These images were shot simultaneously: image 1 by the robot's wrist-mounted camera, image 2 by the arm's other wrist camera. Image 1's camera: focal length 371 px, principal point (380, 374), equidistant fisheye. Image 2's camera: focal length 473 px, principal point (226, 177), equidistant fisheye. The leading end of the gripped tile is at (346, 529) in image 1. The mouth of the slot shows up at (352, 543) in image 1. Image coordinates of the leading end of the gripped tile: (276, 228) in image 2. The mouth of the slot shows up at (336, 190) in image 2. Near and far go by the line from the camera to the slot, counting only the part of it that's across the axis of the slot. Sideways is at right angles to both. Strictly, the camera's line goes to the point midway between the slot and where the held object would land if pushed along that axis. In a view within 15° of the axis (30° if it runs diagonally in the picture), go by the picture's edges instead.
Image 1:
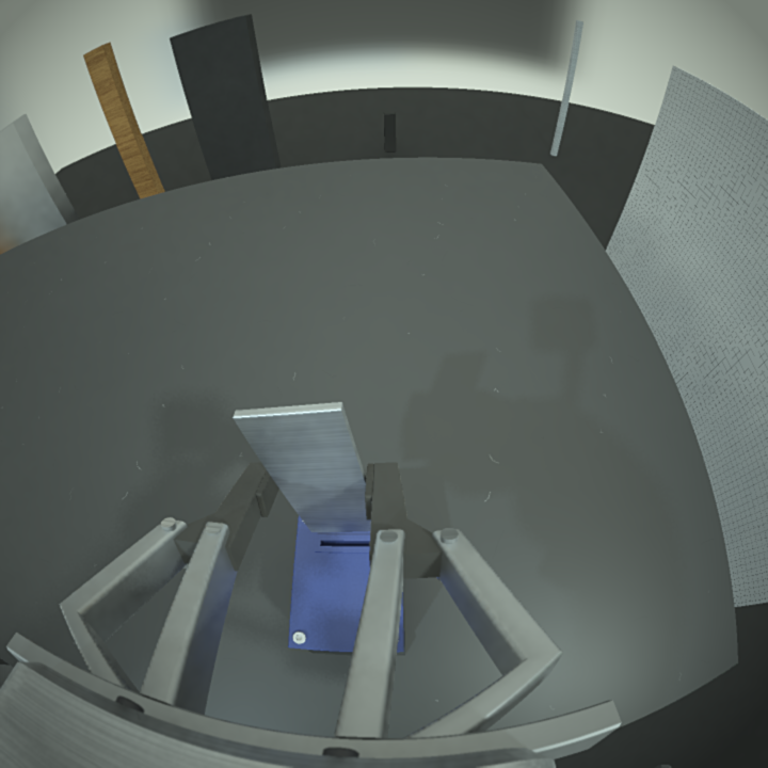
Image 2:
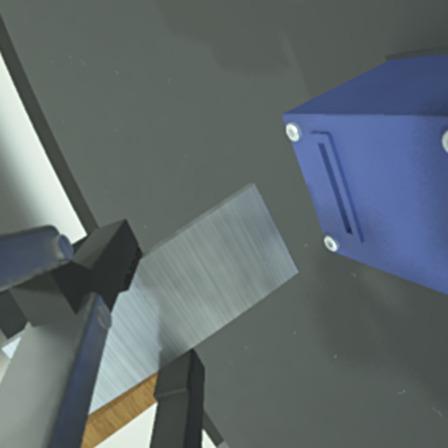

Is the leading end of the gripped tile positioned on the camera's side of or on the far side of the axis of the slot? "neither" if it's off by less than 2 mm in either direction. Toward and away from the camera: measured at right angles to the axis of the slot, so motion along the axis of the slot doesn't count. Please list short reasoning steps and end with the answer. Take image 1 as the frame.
Image 1: tip at (346, 529), slot at (352, 543)
Image 2: tip at (276, 228), slot at (336, 190)
Let g be the gap along the axis, d the offset away from image 1's camera, and s the offset to the right in image 1
s ≈ -0.1 mm
In image 1 it looks 6.8 mm out along the axis: 0.3 g + 0.96 d = 6.8
In image 2 it looks 20.2 mm out along the axis: 0.86 g + 0.52 d - 0.05 s = 20.2
Solving: g = 23.7 mm, d = -0.3 mm
So: neither
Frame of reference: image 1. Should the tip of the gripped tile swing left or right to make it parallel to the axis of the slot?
left
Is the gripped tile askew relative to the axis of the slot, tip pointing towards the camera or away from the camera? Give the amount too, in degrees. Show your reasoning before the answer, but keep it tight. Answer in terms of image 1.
If it were straight, the gripped tile would be seen about 20° from end-on
It's seen about 26° from end-on
Its rear end leans 26 - 20 = 6° away from the camera, so its tip points towards the camera
So: 6° towards
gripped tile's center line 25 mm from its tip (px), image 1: (332, 504)
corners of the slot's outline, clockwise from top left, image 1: (320, 540), (384, 540), (384, 546), (320, 546)
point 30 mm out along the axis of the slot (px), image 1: (344, 524)
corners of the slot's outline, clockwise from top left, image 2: (317, 142), (323, 143), (352, 234), (346, 232)
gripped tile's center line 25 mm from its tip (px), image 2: (204, 278)
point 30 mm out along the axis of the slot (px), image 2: (258, 239)
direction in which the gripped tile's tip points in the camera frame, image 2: [0.81, -0.52, 0.25]
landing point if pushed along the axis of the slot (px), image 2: (336, 190)
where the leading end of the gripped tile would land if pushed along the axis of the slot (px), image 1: (352, 544)
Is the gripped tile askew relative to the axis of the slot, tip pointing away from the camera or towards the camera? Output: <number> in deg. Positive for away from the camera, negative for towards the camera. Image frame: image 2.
-6
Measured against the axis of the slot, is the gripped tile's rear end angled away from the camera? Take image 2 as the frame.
yes
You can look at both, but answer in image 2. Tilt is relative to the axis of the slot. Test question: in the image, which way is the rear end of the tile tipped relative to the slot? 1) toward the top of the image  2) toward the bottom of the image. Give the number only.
2
